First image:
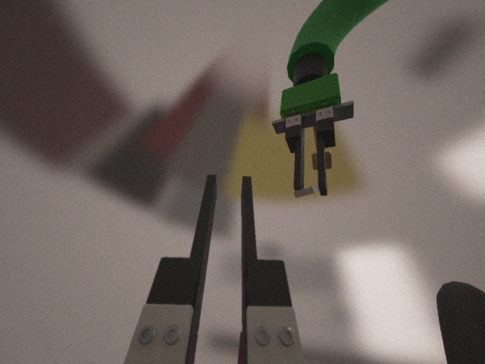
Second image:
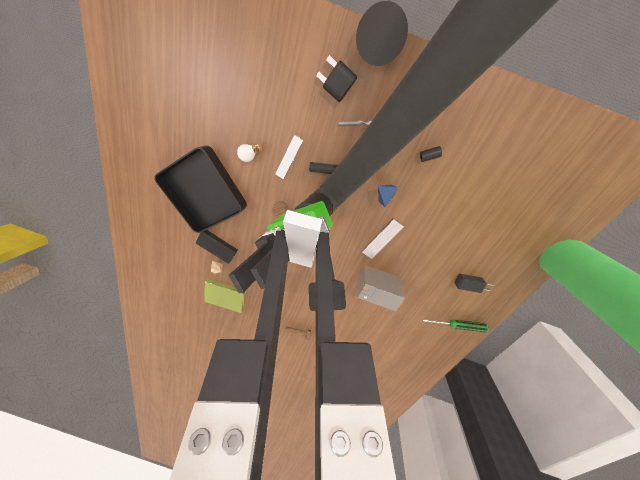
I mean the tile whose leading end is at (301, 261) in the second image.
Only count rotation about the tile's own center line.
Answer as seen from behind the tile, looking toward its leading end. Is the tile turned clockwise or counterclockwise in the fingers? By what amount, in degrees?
Clockwise, 13°

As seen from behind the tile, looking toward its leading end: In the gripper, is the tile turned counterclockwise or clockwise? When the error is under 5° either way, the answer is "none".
Clockwise

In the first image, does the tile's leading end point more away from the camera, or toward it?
Toward

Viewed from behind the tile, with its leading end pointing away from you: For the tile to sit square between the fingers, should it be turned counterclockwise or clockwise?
Counterclockwise

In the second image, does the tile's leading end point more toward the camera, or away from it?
Away
